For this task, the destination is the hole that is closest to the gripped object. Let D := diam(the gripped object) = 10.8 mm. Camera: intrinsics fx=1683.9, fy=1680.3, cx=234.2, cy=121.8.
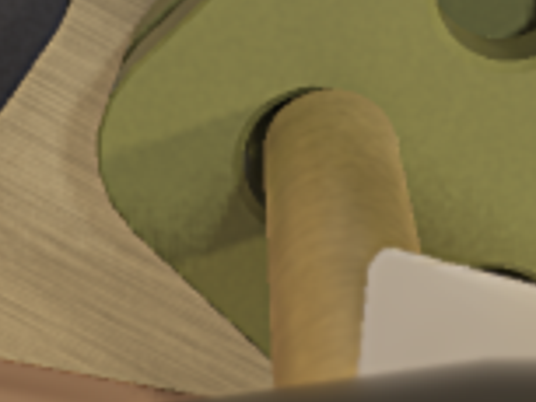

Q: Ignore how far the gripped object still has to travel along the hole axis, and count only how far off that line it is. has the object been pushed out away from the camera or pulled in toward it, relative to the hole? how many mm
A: pulled in toward the camera, 1.5 mm
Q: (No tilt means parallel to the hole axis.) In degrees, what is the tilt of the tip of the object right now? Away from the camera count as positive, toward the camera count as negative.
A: -4.6°
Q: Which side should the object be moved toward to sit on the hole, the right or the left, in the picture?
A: left
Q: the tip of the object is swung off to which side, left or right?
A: left
